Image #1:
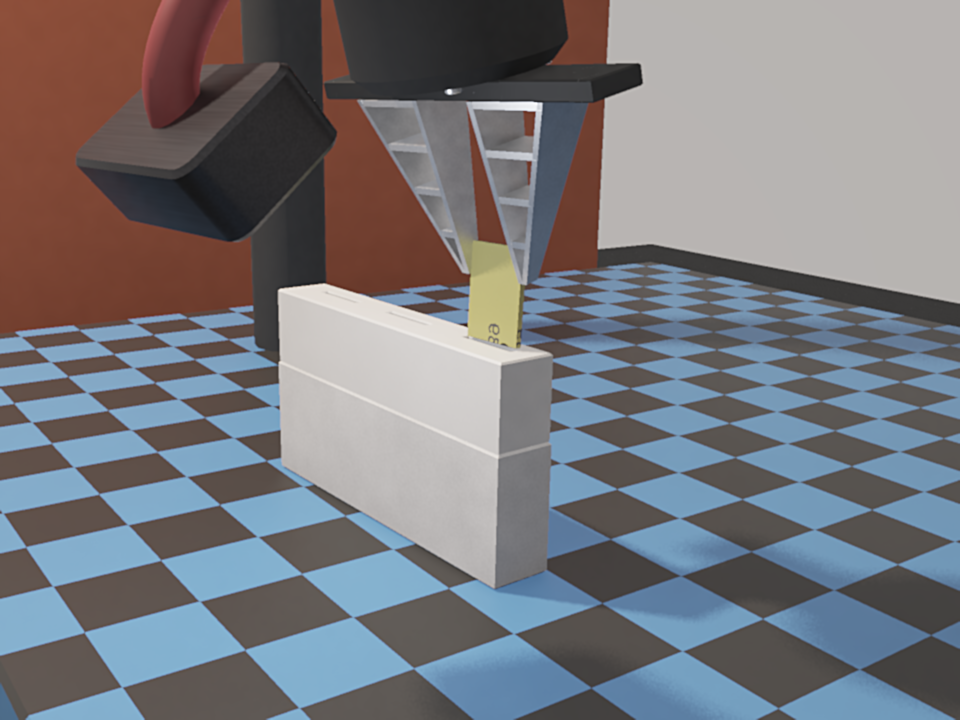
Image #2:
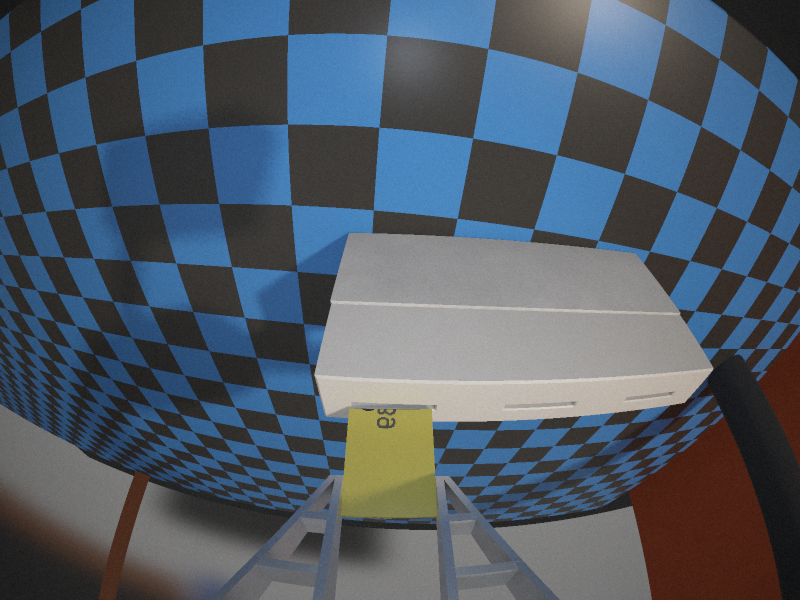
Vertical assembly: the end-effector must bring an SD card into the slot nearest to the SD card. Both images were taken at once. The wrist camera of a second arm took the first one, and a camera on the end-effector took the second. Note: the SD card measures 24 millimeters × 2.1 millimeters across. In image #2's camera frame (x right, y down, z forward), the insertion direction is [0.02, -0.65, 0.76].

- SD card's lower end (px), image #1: (493, 342)
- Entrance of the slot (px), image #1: (489, 343)
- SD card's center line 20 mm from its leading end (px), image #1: (497, 281)
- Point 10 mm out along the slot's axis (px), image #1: (489, 313)
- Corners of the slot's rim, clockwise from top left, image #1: (462, 336), (468, 335), (516, 350), (510, 351)
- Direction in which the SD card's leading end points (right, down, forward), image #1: [-0.06, 0.98, 0.20]
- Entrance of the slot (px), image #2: (393, 407)
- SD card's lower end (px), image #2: (390, 410)
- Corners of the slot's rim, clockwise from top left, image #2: (350, 402), (435, 405), (434, 410), (351, 407)
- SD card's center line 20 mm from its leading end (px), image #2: (389, 475)
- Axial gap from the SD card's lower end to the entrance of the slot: 0 mm
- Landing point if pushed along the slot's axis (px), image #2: (390, 409)
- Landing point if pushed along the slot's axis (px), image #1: (493, 343)

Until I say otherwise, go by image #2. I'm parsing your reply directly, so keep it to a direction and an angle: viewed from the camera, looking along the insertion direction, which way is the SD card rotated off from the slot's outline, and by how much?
counterclockwise 2°

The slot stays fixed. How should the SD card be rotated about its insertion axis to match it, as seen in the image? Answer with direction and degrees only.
clockwise 2 degrees

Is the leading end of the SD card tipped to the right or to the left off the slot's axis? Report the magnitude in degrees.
Left, 1 degree

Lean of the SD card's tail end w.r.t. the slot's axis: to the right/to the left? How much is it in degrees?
Right, 1 degree

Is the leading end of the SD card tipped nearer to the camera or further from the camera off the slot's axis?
Nearer

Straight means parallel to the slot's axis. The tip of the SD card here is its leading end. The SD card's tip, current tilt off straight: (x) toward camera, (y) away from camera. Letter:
x

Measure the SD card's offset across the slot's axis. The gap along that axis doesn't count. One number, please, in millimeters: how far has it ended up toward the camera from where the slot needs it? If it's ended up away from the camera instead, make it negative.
-1 mm

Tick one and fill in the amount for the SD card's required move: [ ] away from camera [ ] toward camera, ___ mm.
Toward camera, 1 mm

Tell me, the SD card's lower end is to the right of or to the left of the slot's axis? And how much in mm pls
Left, 1 mm

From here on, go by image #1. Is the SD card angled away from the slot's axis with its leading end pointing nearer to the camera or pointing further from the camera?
Nearer

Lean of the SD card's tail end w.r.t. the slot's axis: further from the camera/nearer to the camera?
Further
